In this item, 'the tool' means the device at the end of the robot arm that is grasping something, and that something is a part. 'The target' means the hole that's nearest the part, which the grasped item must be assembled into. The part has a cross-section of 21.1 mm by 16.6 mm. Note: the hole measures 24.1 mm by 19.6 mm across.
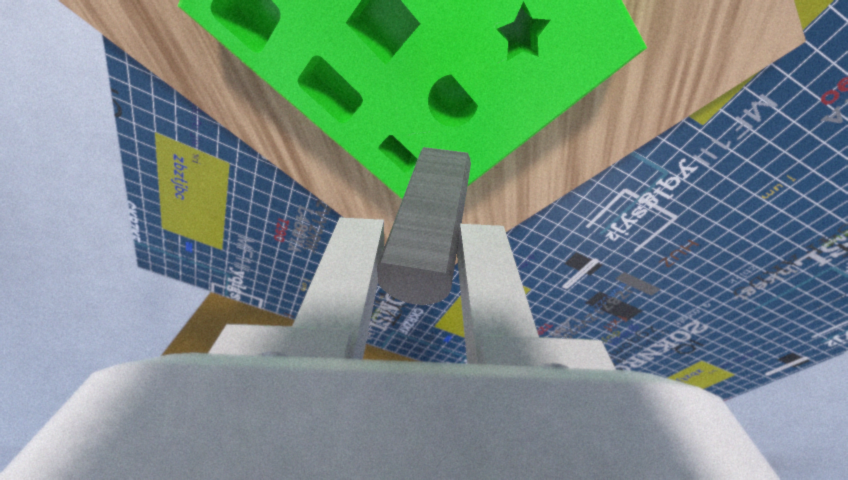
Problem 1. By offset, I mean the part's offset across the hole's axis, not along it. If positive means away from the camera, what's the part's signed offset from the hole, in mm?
+11.2 mm
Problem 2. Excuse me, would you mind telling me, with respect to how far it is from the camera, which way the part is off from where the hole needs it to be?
Too far from the camera
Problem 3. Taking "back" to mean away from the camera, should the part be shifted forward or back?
forward
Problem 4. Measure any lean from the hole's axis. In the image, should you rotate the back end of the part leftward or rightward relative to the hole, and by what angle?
Rightward, 5°
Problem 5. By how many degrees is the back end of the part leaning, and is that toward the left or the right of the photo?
5°, toward the left.
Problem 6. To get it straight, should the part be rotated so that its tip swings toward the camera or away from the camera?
Away from the camera
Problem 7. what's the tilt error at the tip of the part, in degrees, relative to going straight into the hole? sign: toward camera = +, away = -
+5°
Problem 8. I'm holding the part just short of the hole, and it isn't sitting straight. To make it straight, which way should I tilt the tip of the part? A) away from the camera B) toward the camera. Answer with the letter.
A
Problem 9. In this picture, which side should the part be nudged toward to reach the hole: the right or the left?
It should be nudged toward the right.
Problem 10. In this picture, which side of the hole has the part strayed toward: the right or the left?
It has strayed toward the left.
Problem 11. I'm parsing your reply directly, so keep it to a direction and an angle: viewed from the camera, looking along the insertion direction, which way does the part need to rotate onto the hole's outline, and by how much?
clockwise 42°
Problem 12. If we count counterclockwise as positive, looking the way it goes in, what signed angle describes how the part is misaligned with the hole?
42°
